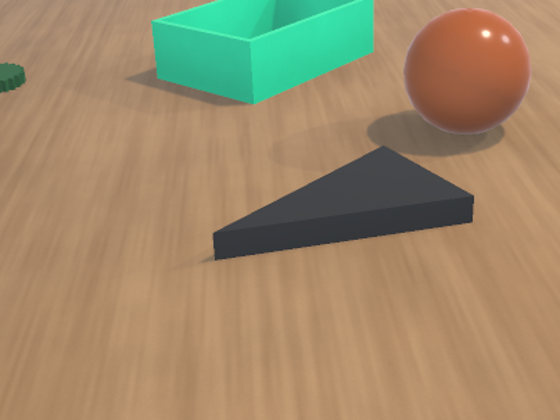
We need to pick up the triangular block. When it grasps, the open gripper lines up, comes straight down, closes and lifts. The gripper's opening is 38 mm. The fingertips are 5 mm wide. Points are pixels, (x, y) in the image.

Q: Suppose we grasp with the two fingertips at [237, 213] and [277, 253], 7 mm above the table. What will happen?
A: It's held firmly, and lifts cleanly.
